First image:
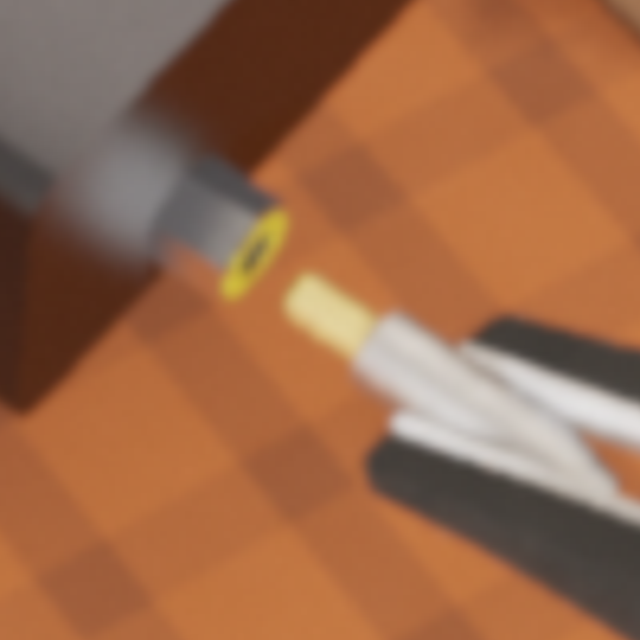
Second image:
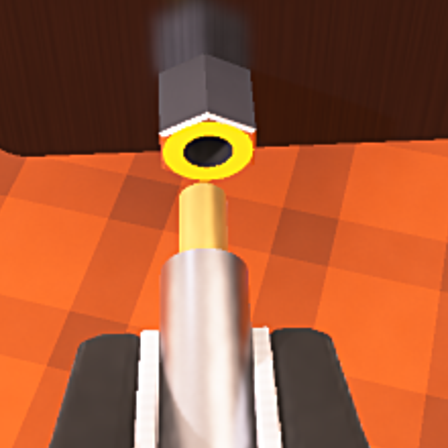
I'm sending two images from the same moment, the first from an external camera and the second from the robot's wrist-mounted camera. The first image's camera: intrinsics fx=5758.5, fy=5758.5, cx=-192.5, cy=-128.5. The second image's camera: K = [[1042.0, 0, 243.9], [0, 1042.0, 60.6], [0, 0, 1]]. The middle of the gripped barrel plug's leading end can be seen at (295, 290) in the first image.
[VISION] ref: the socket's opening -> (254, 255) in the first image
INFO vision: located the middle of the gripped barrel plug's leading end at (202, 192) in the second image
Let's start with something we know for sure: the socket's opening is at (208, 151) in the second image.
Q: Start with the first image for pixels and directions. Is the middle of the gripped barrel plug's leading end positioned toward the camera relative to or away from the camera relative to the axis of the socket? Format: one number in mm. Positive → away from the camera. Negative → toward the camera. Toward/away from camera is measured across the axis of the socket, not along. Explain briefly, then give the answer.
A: The first image: tip at (295, 290), socket at (254, 255)
The second image: tip at (202, 192), socket at (208, 151)
Let g be the gap along the axis, d the offset away from the first image's camera, and s the offset downward in the first image
s ≈ 0.8 mm
In the first image it looks 5.8 mm out along the axis: 0.96 g + 0.28 d = 5.8
In the second image it looks -0.9 mm across the axis (right is positive): 0.48 d - 0.88 s = -0.9
Solving: g = 6.2 mm, d = -0.4 mm
Final answer: -0.4
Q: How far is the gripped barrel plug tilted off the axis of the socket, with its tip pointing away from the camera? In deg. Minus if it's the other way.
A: 0
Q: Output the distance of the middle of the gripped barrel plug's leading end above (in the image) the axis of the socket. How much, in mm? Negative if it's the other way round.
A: -0.8
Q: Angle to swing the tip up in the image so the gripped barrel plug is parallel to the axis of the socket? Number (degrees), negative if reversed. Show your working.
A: Tip at (295, 290)
30 mm back along its center line: (520, 447)
If it were straight, that would be at (524, 442)
The difference has a component of 6.3 px down in the image
At about 9.44 px/mm, that's 6.3 / 9.44 = 0.7 mm
Its tail end leans asin(0.7 / 30) = 1° that way, so its tip points up in the image
Final answer: -1
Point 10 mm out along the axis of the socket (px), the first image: (329, 304)
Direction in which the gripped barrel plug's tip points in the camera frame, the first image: [-0.76, -0.53, 0.38]
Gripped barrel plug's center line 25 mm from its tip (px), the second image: (206, 393)
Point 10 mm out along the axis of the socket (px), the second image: (211, 219)
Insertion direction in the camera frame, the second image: [-0.07, -0.71, 0.70]
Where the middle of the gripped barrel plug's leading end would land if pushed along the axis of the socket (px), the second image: (200, 151)
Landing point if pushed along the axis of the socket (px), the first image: (249, 260)
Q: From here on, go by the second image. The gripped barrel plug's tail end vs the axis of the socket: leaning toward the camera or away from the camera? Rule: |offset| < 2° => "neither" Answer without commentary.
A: neither
